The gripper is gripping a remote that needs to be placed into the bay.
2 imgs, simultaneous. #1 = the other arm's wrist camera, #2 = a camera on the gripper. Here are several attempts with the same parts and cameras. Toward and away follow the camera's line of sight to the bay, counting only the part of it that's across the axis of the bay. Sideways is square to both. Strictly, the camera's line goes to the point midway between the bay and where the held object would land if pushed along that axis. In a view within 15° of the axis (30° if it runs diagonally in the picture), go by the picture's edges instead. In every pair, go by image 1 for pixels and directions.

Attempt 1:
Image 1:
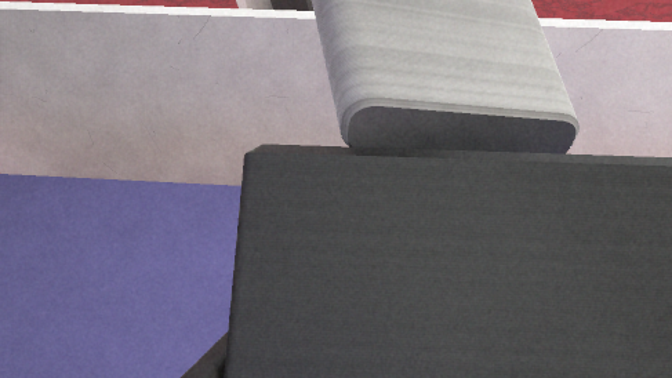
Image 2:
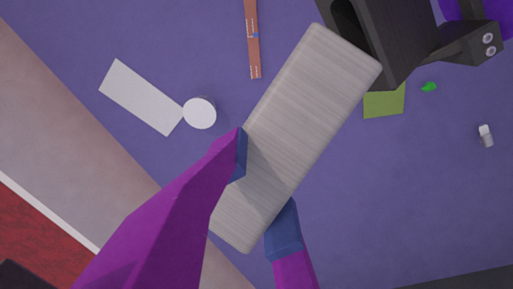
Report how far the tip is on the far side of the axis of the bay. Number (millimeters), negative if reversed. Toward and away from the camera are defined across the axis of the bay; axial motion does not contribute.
-0.1
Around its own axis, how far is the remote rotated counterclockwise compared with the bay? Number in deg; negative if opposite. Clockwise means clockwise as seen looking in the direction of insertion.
29
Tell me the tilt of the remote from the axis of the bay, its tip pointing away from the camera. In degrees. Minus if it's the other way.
-21

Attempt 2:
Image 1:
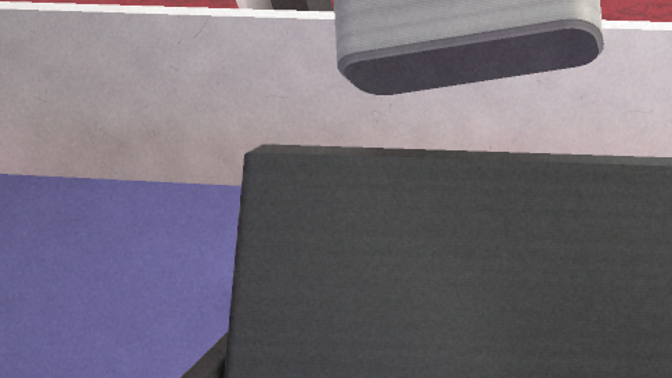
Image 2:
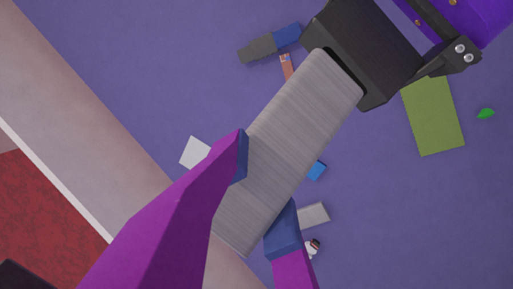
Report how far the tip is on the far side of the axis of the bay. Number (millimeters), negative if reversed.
-12.3
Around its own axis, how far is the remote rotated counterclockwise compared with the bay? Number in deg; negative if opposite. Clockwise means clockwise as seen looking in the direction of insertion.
-5
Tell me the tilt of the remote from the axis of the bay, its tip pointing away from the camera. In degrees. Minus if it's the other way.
-3

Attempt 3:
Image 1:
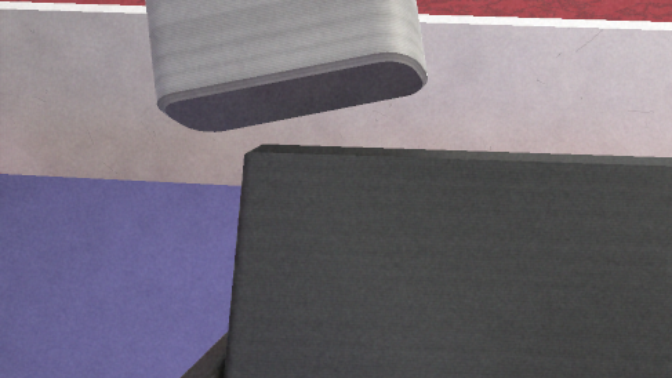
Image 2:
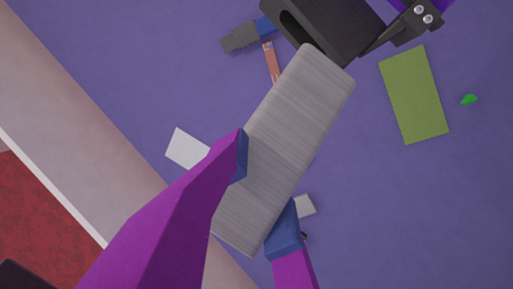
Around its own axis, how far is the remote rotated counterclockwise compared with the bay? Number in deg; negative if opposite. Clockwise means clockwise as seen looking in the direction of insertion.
-1
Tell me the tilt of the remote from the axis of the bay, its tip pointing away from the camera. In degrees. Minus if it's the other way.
-5

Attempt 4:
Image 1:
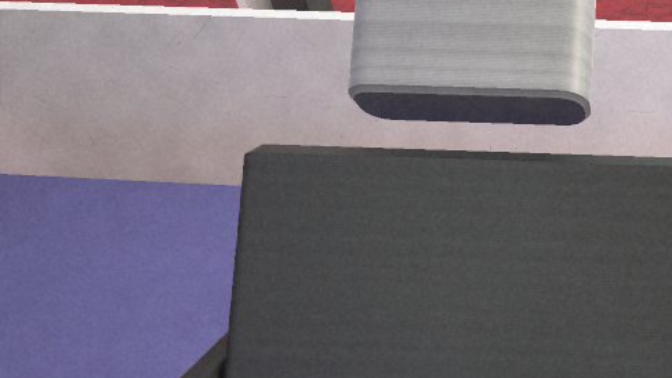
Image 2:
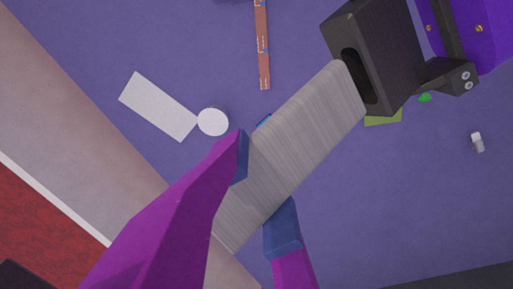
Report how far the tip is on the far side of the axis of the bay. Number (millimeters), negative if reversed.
0.0
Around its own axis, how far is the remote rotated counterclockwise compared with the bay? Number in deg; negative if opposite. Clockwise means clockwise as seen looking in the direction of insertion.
0
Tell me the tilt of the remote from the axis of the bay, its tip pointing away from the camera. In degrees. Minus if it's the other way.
0
